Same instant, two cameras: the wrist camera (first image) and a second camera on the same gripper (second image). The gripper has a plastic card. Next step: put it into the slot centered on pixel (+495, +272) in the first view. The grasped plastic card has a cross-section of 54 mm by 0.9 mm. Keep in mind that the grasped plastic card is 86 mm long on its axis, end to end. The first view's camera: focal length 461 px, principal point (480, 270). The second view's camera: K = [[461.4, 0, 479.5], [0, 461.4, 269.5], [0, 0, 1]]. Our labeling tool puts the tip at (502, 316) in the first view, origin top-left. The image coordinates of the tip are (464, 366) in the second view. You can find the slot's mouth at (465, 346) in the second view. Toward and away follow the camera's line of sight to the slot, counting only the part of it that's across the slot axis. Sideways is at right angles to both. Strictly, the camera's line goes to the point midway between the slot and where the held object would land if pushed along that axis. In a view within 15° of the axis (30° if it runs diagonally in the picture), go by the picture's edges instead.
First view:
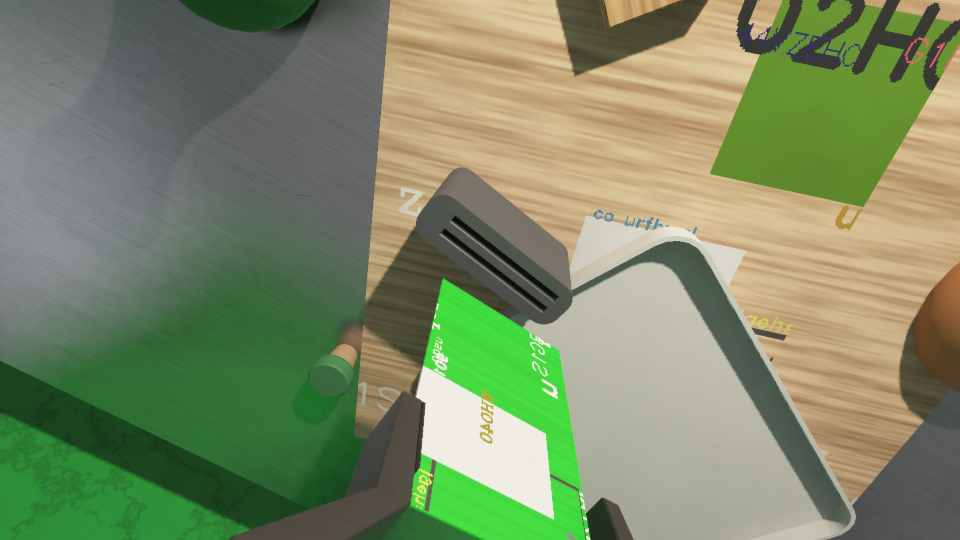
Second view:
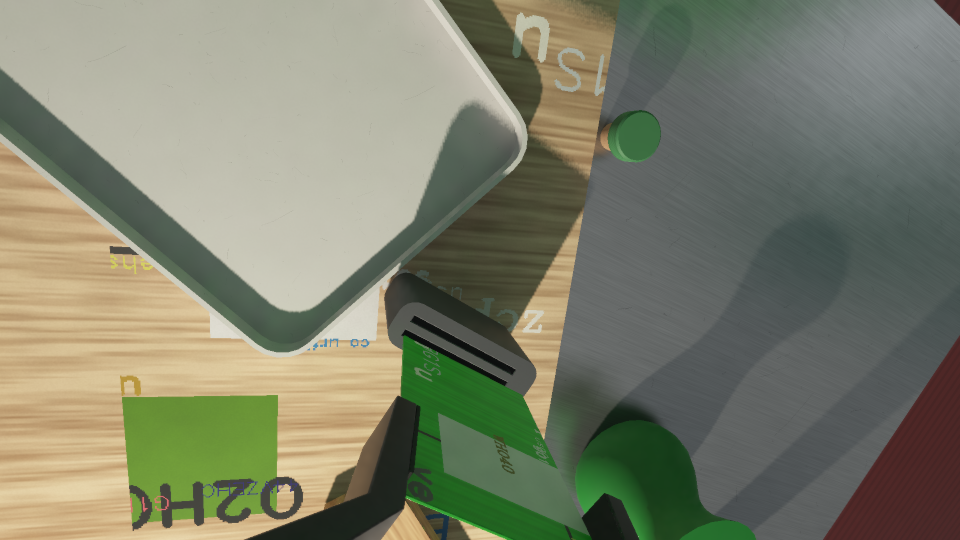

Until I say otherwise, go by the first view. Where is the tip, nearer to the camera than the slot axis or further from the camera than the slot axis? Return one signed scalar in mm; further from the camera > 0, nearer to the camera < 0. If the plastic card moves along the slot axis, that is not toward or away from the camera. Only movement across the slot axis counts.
4.0

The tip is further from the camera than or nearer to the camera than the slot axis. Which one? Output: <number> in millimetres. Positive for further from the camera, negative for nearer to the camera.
4.0

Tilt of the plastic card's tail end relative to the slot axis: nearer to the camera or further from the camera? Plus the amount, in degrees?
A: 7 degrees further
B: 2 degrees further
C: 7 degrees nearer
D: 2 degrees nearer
B

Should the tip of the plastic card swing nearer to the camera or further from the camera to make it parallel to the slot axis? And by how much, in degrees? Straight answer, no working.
further, 2 degrees

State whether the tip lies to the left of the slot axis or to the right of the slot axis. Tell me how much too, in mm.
right, 6.3 mm

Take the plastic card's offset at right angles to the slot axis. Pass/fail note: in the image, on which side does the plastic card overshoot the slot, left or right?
Right

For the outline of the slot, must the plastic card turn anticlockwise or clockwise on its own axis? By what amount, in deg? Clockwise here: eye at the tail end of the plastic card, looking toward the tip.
clockwise, 2 degrees

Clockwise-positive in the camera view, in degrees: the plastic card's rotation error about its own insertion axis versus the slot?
-2°

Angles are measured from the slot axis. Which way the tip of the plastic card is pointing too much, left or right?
It points too much to the left.

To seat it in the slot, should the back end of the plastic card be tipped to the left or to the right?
left
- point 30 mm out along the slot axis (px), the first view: (486, 307)
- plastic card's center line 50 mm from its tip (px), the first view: (502, 418)
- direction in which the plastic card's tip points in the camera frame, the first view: [0.04, -0.49, 0.87]
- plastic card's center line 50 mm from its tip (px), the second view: (484, 441)
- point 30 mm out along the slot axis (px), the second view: (481, 378)
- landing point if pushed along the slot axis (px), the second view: (452, 338)
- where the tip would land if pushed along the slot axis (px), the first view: (508, 283)

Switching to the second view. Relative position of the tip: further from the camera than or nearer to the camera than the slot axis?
nearer
